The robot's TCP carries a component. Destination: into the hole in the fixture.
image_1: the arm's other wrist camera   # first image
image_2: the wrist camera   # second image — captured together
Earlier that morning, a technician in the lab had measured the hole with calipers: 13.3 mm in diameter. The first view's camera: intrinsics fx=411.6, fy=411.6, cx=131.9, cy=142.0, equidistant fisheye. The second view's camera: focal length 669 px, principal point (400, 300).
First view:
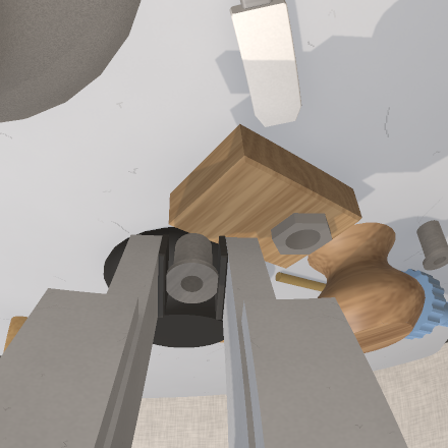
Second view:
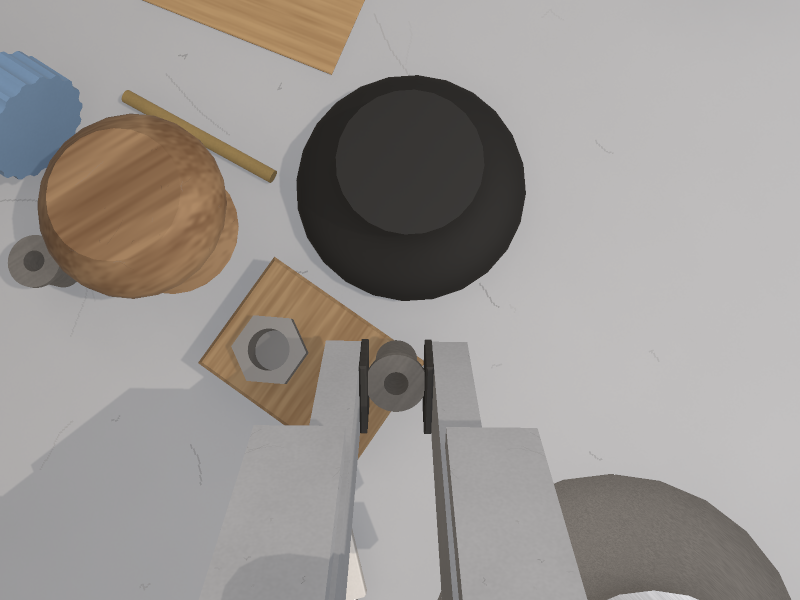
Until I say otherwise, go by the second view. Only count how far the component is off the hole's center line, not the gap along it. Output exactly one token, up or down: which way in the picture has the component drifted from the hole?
down
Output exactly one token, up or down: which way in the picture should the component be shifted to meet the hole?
up
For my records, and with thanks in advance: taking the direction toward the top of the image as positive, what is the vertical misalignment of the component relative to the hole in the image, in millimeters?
-3.3 mm
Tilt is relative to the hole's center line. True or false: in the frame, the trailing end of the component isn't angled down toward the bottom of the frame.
False
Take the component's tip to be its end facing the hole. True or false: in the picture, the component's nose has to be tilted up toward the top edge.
False
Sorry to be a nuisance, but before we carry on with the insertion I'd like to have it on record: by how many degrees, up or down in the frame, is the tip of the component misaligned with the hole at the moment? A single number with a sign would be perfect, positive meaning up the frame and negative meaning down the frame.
+21.4°
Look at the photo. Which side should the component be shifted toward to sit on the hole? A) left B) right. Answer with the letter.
A
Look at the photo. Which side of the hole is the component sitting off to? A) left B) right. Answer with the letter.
B
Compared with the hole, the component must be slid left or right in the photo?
Left
